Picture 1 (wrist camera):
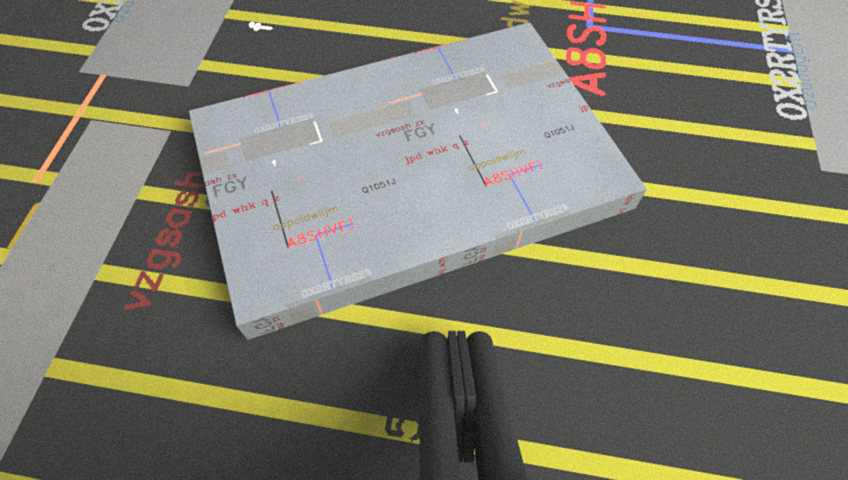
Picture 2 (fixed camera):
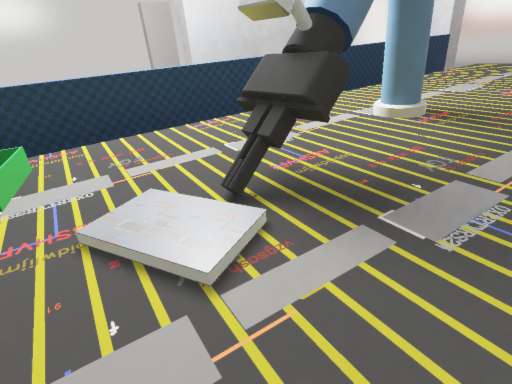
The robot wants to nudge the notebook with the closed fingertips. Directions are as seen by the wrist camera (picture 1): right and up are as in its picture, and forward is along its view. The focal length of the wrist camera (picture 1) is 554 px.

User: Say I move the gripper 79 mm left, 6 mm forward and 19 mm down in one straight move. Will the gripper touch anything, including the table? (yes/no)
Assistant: yes
